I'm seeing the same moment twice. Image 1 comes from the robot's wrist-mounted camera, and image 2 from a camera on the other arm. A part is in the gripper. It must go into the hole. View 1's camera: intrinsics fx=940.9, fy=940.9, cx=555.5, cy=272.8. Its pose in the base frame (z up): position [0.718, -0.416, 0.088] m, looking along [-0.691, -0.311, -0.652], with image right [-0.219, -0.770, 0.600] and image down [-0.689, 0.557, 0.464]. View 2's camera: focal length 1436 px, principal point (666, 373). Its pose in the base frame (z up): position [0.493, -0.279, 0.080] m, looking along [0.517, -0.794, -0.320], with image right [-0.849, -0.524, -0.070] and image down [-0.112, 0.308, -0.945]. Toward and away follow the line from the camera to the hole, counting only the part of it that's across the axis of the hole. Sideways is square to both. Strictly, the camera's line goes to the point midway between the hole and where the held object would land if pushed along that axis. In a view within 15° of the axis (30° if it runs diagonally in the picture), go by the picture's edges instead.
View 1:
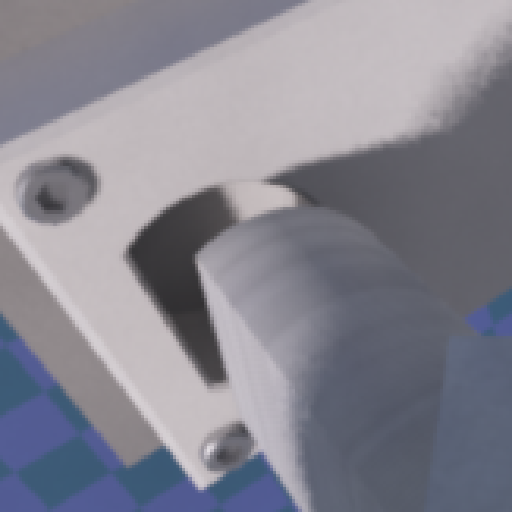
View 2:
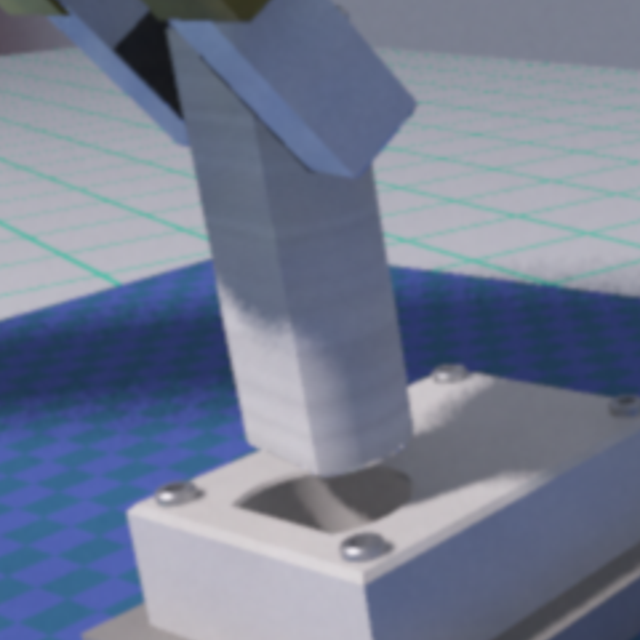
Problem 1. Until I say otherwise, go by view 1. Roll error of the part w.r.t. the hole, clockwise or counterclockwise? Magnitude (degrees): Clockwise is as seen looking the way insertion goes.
clockwise, 12.3°
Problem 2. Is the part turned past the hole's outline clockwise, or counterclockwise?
clockwise
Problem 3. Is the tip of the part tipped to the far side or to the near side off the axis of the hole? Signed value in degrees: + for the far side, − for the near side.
1.1
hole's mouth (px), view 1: (235, 290)
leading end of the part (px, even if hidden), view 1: (281, 310)
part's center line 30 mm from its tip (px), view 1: (410, 469)
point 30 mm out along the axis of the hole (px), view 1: (353, 438)
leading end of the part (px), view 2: (327, 447)
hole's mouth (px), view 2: (322, 499)
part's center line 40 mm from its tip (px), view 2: (281, 189)
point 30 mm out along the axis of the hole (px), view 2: (292, 311)
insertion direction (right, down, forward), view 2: [0.07, 0.94, 0.32]
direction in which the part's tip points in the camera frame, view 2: [0.09, 0.94, 0.32]
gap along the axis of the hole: 7.6 mm
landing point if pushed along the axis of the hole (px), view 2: (334, 493)
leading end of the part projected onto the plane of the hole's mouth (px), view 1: (254, 279)
